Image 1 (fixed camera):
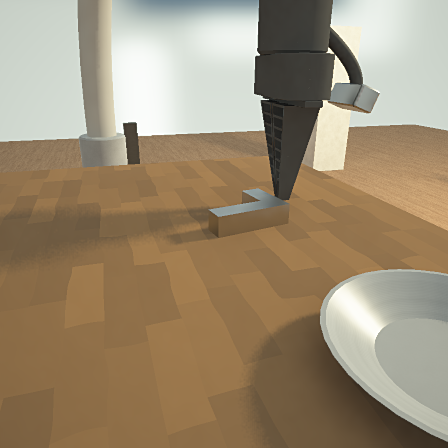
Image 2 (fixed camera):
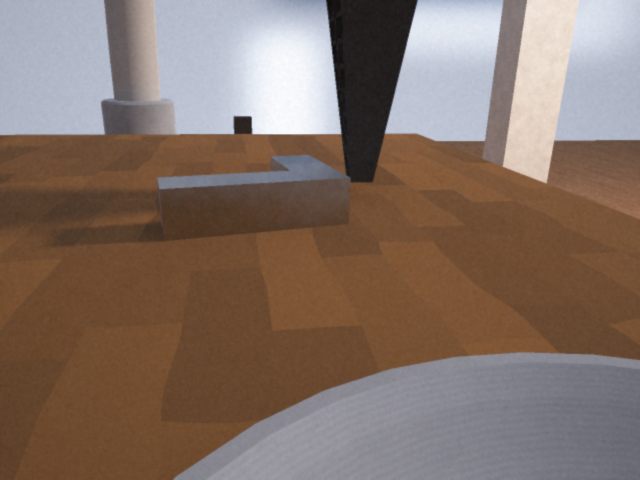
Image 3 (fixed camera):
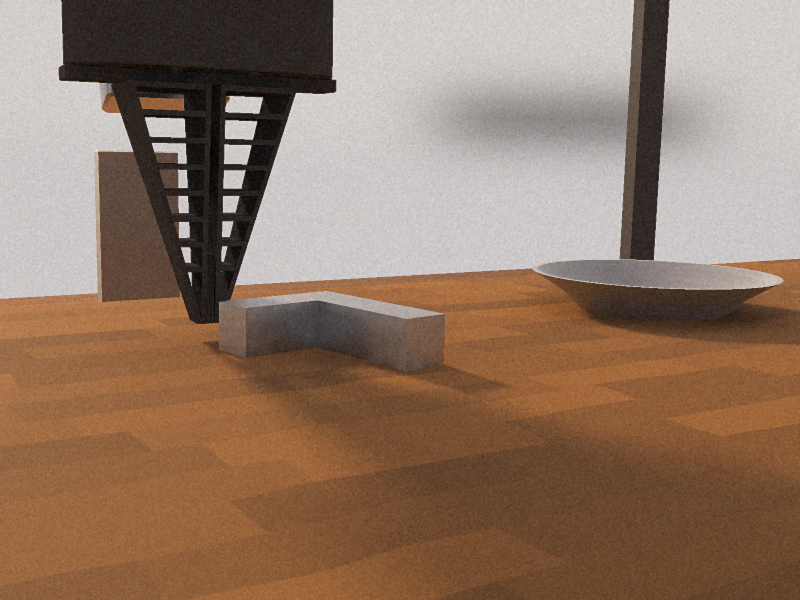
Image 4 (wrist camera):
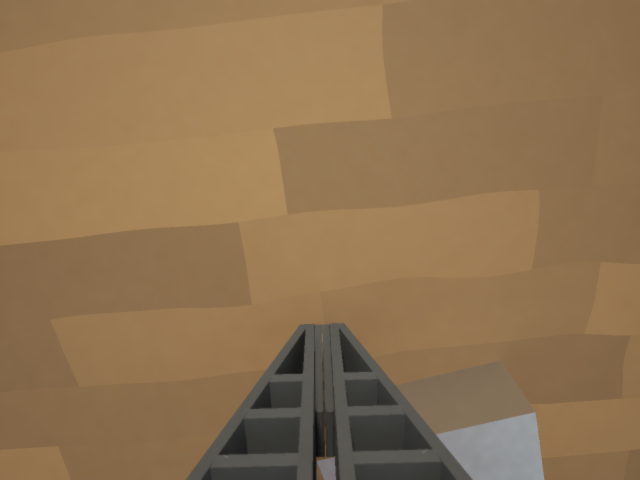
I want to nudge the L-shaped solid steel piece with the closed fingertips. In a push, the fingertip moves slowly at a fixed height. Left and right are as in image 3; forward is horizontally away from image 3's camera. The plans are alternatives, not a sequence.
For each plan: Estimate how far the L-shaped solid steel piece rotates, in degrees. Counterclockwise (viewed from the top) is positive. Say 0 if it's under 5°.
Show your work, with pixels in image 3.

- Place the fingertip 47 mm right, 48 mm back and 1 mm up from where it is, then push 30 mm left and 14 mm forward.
Center of mass: (332, 326)
Path: (295, 341) to (229, 333)
Looking along the push, its line passes 28 mm left of the center of mass.
Pushing on the left turns it clockwise.
Answer: -19

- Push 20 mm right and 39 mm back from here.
Center of mass: (332, 326)
Path: (206, 321) to (235, 338)
Looking along the push, its line passes 43 mm right of the center of mass.
Pushing on the right turns it counterclockwise.
Answer: 25

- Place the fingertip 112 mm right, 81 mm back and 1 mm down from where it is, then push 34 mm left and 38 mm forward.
Center of mass: (332, 326)
Path: (458, 367) to (372, 346)
Looking along the push, its line passes 1 mm left of the center of mass.
That leaves almost no lever to turn it.
Answer: 0

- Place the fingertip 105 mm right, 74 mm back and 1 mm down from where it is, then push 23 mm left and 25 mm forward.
Center of mass: (332, 326)
Path: (439, 363) to (382, 349)
Looking along the push, its line passes 1 mm left of the center of mass.
That leaves almost no lever to turn it.
Answer: 0
